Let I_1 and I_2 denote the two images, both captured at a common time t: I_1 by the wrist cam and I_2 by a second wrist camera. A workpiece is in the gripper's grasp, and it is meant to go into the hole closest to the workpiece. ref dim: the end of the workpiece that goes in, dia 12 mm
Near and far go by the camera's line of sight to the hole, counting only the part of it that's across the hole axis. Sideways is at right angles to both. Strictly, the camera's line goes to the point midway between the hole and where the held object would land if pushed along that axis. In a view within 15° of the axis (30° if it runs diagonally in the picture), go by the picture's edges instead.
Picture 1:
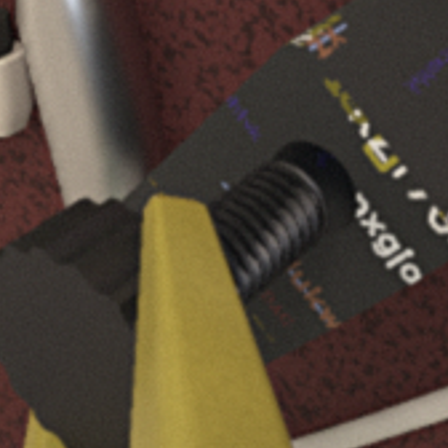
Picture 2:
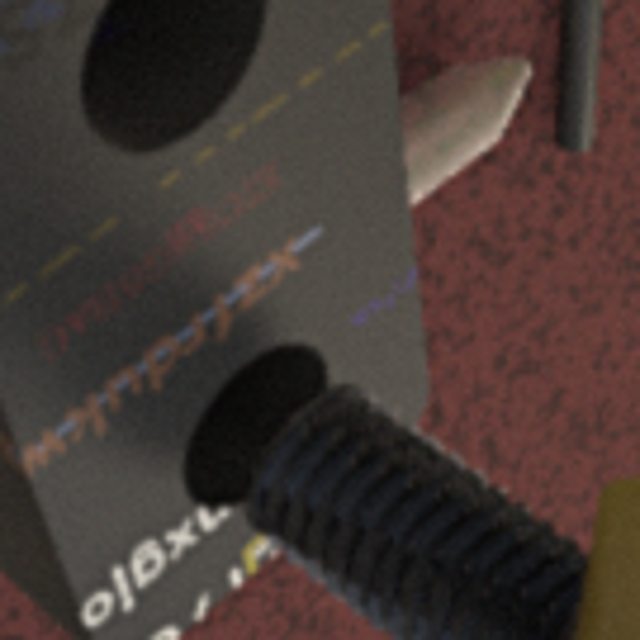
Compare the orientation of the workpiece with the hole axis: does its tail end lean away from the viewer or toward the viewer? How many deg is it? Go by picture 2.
0°

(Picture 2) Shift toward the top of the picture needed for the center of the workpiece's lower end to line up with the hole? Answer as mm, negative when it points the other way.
-0.4
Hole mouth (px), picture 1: (313, 188)
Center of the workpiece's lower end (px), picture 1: (291, 202)
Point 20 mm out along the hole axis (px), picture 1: (210, 271)
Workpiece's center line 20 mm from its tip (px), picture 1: (183, 287)
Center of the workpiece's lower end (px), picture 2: (306, 457)
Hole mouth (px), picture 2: (257, 428)
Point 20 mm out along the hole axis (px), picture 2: (481, 598)
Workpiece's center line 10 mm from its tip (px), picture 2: (417, 542)
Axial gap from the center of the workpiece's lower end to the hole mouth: 4.2 mm
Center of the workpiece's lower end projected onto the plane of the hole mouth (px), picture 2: (262, 423)
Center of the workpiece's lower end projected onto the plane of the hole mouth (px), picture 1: (311, 186)
